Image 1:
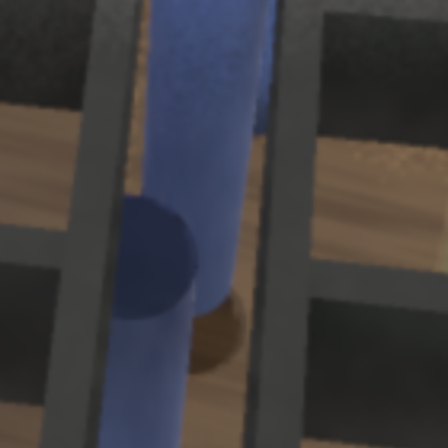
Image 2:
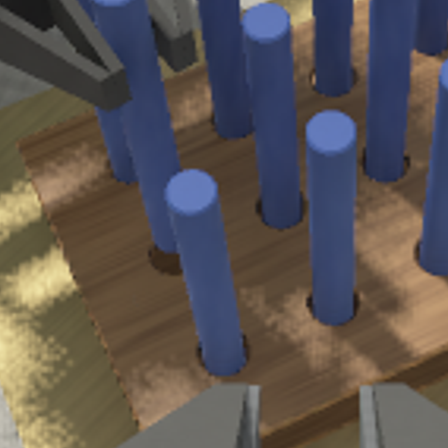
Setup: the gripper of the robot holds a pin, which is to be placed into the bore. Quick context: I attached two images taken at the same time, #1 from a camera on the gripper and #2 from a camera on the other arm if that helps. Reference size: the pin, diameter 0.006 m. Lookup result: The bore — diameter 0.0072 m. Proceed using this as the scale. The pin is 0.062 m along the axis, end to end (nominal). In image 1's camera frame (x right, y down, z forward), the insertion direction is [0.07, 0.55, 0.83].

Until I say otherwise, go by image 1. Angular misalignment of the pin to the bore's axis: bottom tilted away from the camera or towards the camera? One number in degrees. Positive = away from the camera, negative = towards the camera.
0

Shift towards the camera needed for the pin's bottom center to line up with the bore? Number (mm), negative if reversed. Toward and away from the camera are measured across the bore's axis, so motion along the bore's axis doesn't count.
0.5

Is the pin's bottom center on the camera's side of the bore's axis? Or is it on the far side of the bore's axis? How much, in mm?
far side, 0.5 mm

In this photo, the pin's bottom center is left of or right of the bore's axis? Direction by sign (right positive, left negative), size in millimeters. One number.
-0.2

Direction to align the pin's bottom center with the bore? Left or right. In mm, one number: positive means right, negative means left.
0.2
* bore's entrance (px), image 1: [184, 320]
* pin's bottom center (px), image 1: [185, 273]
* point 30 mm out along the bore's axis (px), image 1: [204, 109]
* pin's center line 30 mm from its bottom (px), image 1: [206, 42]
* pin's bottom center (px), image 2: [173, 235]
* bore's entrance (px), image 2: [175, 252]
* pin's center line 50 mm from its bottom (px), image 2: [129, 45]
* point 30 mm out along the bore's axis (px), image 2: [151, 155]
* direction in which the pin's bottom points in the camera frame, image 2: [0.03, 0.51, 0.86]
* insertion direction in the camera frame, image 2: [0.03, 0.52, 0.86]
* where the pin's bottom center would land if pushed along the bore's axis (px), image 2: [178, 254]
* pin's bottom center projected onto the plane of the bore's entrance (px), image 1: [181, 313]
